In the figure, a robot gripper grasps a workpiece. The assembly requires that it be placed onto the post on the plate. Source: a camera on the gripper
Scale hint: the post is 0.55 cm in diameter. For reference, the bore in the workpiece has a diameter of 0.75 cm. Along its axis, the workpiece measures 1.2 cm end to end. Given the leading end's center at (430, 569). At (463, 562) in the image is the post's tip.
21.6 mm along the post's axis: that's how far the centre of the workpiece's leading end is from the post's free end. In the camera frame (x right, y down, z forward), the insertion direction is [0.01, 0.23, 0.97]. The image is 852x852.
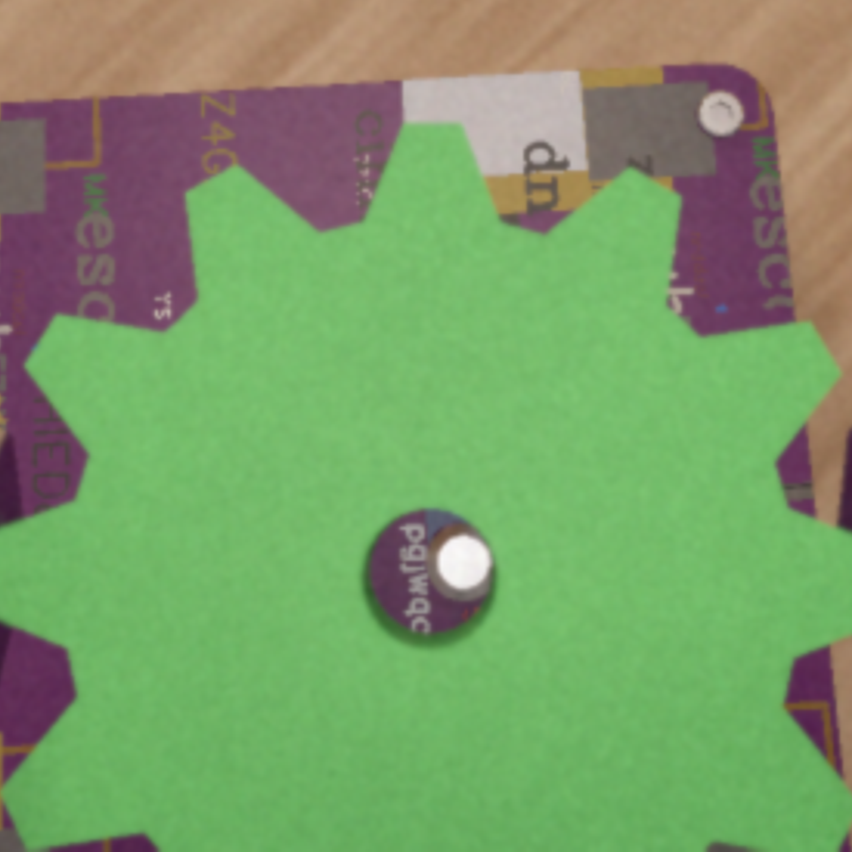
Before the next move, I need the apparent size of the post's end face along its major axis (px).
49 px
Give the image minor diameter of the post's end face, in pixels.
47 px
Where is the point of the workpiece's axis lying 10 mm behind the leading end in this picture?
(429, 576)
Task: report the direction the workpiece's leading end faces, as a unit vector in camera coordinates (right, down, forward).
[0.02, 0.22, 0.97]
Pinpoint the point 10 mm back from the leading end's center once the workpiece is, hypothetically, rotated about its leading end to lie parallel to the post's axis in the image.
(430, 575)
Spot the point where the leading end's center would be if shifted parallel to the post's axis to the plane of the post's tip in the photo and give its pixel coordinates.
(430, 561)
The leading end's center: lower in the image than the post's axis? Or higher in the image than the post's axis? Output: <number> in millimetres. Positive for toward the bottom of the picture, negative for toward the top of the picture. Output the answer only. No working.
-0.1
